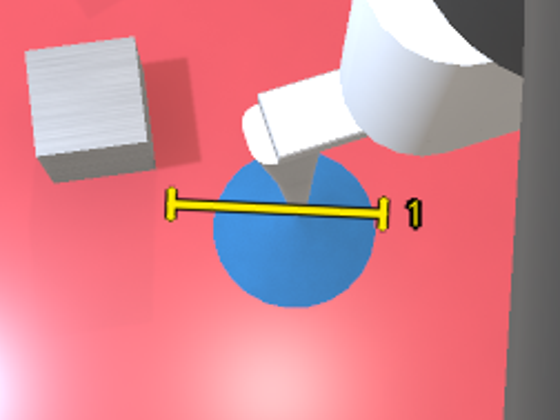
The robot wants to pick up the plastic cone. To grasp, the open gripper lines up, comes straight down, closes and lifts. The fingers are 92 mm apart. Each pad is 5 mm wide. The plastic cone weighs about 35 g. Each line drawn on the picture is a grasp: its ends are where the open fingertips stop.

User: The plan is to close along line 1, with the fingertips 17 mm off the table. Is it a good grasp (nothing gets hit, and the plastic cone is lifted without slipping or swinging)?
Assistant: No
